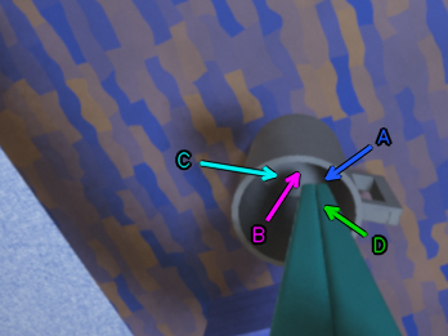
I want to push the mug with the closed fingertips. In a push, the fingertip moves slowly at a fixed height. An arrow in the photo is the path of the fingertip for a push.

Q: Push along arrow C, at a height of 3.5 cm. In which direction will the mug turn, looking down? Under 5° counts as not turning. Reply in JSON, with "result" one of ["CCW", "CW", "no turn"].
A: {"result": "no turn"}
